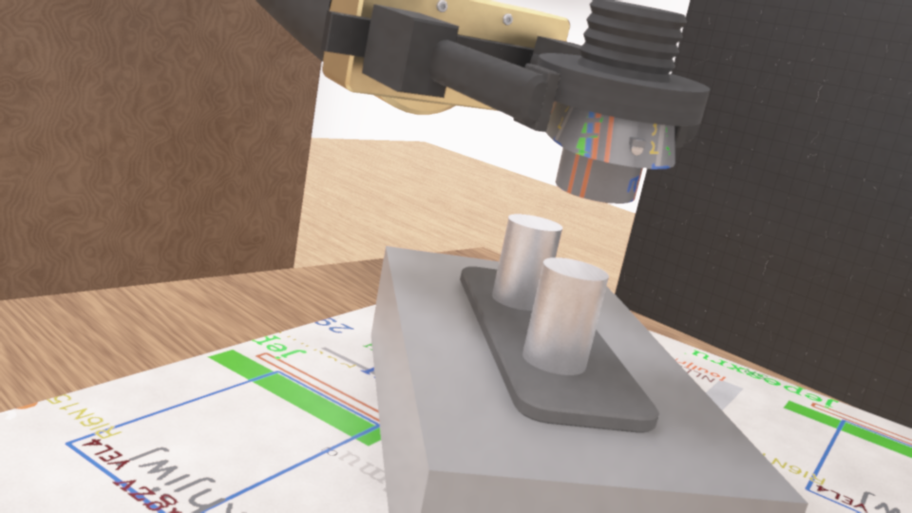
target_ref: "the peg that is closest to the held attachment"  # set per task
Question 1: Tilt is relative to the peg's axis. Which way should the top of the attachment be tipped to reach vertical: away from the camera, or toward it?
away
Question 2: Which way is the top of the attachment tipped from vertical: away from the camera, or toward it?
toward
